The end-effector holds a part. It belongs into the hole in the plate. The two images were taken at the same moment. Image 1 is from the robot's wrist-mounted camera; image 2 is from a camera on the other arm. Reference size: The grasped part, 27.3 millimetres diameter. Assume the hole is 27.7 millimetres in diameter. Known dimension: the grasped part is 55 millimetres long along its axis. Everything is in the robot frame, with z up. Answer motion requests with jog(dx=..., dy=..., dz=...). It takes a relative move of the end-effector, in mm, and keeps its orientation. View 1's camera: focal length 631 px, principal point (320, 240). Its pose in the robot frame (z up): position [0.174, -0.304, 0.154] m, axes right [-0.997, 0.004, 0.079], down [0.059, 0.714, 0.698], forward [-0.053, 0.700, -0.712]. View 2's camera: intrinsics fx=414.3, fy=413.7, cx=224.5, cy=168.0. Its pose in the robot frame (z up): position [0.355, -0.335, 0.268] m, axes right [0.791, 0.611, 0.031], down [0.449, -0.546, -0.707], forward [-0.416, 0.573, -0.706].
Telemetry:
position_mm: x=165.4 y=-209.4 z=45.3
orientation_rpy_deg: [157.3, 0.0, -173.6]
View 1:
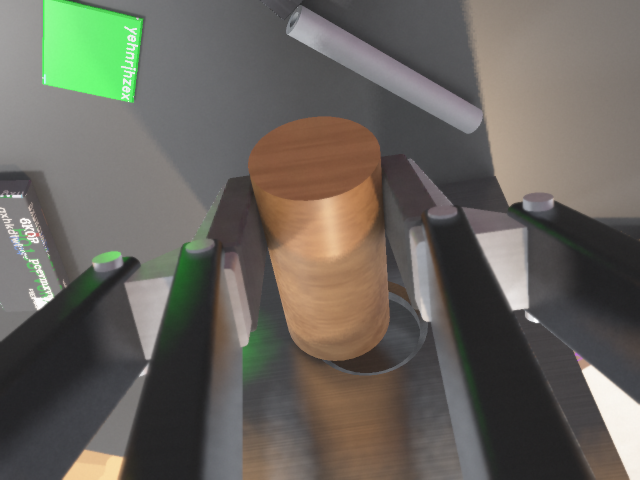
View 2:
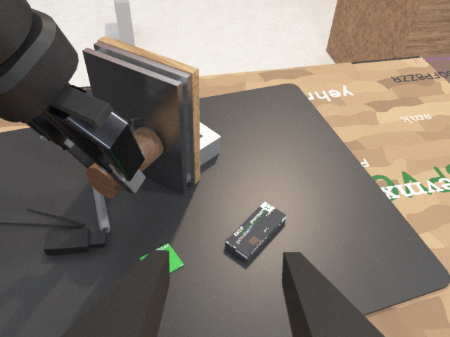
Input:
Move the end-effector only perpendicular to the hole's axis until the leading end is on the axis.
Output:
jog(dx=-7.3, dy=-0.9, dz=2.5)

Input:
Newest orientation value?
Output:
[157.3, 0.0, -173.6]
